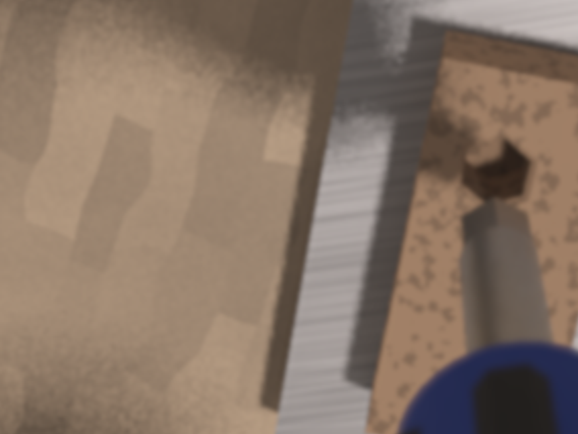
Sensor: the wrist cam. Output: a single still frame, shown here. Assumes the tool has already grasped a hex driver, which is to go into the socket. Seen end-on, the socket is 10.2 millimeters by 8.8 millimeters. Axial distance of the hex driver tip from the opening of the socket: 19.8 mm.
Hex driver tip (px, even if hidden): [494, 230]
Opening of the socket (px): [495, 174]
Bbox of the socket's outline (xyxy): [461, 140, 530, 206]
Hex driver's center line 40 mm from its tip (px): [514, 381]
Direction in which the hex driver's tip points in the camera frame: [0.03, -0.45, 0.89]
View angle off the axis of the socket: 20°
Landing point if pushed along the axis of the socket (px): [495, 174]
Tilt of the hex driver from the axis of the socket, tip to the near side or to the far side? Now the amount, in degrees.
Near side, 1°
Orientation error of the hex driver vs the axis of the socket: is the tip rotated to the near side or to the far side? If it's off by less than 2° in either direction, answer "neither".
neither
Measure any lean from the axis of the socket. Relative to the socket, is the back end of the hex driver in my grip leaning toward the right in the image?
Yes
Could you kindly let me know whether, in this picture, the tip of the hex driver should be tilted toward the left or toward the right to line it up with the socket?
The tip should be tilted toward the right.
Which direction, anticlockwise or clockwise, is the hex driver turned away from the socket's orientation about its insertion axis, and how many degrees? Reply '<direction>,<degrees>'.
anticlockwise,13
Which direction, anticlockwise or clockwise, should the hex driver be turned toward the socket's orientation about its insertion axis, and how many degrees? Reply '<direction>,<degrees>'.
clockwise,13
